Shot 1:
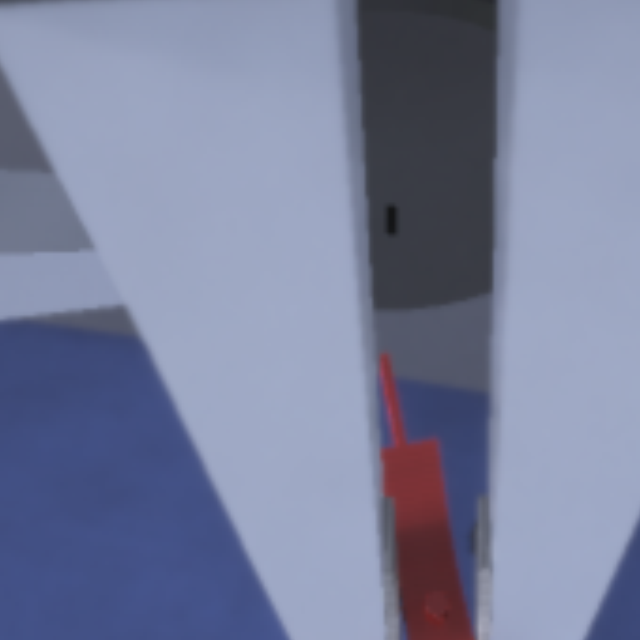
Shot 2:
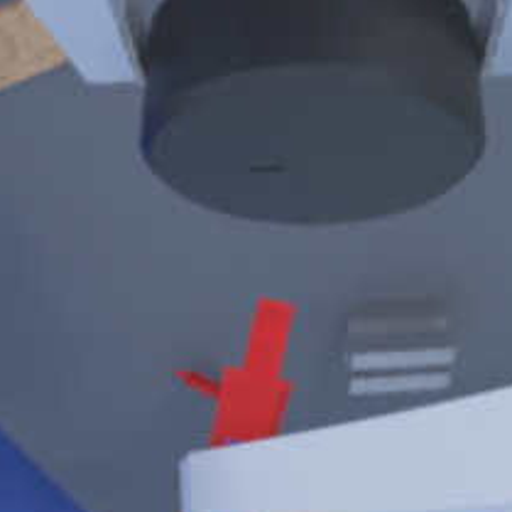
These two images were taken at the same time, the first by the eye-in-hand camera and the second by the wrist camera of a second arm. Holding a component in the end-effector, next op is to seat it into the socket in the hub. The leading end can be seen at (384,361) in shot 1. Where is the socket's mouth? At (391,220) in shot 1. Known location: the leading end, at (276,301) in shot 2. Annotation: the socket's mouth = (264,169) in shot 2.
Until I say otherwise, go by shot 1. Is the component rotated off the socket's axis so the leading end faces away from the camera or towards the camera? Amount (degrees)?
15° towards
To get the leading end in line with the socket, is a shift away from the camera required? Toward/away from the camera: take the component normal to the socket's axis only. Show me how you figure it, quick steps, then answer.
Shot 1: leading end at (384,361), socket at (391,220)
Shot 2: leading end at (276,301), socket at (264,169)
Let g be the gap along the axis, d the offset away from shot 1's camera, and s the offset to the right in shot 1
s ≈ -0.6 mm
In shot 1 it looks 11.4 mm out along the axis: 0.75 g + 0.66 d = 11.4
In shot 2 it looks 1.5 mm across the axis (right is positive): -0.99 d + 0.15 s = 1.5
Solving: g = 16.6 mm, d = -1.6 mm
Answer: Yes
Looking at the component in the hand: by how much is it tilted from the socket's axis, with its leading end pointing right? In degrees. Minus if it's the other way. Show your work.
Leading end at (384,361)
20 mm back along its center line: (431,599)
If it were straight, that would be at (383,580)
The difference has a component of 48.5 px right
At about 13.17 px/mm, that's 48.5 / 13.17 = 3.7 mm
Its tail end leans asin(3.7 / 20) = 11° that way, so its leading end points left
Answer: -11
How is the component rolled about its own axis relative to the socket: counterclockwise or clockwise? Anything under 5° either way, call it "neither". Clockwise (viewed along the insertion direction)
neither
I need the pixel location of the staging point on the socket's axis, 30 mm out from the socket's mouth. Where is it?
(391,515)
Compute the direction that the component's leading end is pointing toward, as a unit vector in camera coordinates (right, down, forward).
[-0.19, -0.96, 0.20]
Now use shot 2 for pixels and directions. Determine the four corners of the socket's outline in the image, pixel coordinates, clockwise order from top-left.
(246,168), (281,166), (282,169), (248,172)
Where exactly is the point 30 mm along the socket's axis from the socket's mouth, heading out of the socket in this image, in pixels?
(262,422)
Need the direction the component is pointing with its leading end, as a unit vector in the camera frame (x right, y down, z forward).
[0.23, -0.92, 0.33]
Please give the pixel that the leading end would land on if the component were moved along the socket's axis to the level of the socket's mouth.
(277,166)
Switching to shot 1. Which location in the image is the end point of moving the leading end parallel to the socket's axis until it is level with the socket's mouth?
(384,208)
